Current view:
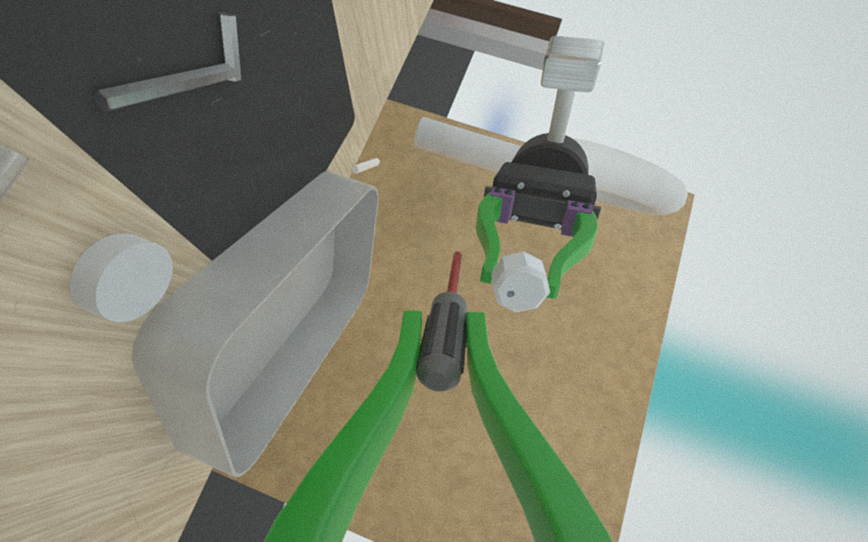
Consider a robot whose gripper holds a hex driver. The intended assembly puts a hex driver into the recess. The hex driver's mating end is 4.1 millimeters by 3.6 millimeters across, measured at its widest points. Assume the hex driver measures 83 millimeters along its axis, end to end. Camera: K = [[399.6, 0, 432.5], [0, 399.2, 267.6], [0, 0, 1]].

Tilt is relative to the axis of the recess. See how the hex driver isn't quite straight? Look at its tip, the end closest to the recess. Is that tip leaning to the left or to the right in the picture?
Right
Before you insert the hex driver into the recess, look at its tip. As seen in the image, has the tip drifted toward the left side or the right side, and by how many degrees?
The right side, 2 degrees
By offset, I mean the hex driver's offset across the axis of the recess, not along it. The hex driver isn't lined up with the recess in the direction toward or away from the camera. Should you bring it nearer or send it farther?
Farther
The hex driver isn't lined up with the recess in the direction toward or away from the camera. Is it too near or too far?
Too near
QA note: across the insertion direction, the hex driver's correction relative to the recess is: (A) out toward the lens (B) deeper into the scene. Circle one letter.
B
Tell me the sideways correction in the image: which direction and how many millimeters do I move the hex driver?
Right, 24 mm
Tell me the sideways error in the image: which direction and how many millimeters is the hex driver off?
Left, 24 mm
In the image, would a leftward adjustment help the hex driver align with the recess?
No
